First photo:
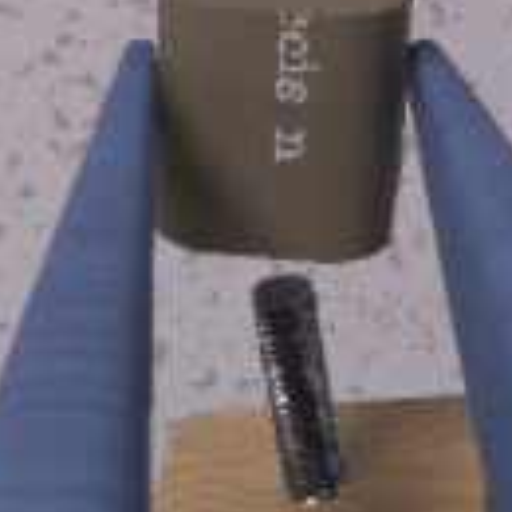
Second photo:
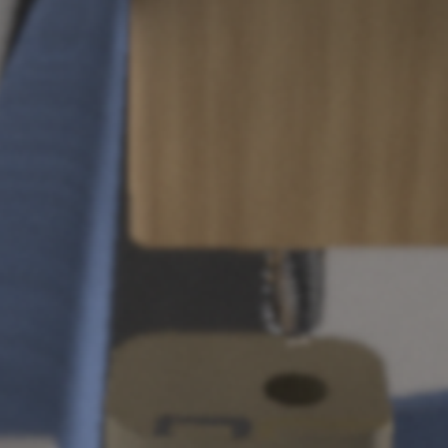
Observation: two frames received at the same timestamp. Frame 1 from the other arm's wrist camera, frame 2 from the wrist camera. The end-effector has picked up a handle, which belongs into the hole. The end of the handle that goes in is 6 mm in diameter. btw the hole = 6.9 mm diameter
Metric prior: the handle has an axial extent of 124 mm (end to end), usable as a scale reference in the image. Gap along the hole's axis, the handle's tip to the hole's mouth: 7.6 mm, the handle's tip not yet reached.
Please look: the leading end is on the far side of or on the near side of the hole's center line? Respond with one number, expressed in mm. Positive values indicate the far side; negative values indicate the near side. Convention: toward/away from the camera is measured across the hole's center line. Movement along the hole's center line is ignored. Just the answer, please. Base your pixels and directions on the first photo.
+0.4
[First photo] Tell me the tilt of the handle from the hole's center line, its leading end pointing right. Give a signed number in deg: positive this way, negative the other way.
-11
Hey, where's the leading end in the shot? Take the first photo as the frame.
(281, 287)
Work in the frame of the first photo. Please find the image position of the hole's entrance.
(289, 213)
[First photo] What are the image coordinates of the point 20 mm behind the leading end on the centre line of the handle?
(314, 478)
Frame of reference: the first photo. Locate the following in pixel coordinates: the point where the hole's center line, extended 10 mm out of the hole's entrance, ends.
(285, 313)
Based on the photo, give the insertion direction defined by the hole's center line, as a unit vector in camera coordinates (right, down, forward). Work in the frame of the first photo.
[0.01, -0.93, -0.36]
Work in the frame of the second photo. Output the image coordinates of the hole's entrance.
(295, 389)
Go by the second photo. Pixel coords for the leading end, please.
(294, 320)
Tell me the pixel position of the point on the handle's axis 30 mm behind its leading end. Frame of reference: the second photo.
(303, 68)
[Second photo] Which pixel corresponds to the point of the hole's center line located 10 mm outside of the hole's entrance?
(298, 301)
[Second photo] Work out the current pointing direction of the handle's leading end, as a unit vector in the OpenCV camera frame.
[-0.02, 0.90, 0.44]
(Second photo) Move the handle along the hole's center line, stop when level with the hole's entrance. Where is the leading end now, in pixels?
(292, 386)
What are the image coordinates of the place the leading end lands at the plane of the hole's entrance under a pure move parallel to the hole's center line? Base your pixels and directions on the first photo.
(284, 211)
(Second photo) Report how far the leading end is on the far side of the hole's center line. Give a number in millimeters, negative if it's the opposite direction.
+0.5
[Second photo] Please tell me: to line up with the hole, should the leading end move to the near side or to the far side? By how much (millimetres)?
near side, 0.5 mm
